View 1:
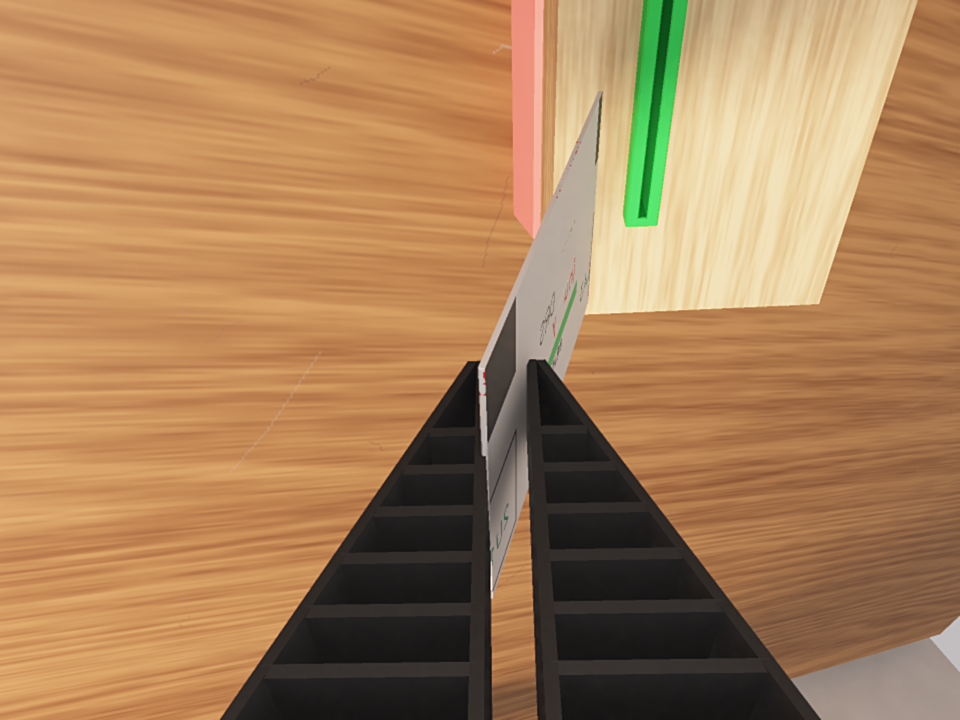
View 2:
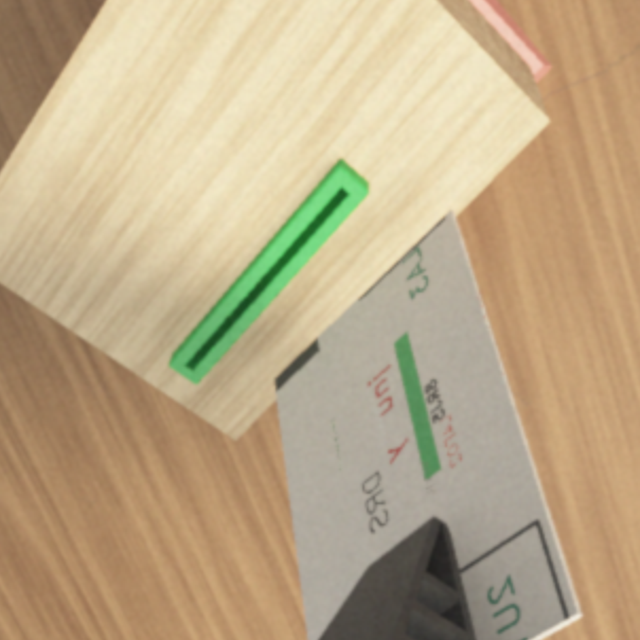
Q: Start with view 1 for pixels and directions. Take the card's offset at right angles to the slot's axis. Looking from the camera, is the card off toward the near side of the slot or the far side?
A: Far side
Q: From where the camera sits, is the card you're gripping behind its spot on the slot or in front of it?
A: Behind
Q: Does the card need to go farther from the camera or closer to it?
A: Closer to the camera, by 11.1 mm.
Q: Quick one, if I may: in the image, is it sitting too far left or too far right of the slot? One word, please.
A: left
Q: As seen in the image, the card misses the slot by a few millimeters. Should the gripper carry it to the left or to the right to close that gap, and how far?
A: To the right, 17.6 mm
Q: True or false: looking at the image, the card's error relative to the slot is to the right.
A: False
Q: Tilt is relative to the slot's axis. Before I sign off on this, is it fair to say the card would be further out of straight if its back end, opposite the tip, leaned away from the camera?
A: No
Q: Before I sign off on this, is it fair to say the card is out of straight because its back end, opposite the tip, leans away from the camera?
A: No
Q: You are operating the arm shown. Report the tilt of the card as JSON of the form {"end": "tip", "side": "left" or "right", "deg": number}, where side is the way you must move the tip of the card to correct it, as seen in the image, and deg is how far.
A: {"end": "tip", "side": "left", "deg": 16}
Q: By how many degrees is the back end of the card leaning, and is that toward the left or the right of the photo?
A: 16°, toward the left.
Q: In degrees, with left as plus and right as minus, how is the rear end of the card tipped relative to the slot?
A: +16°
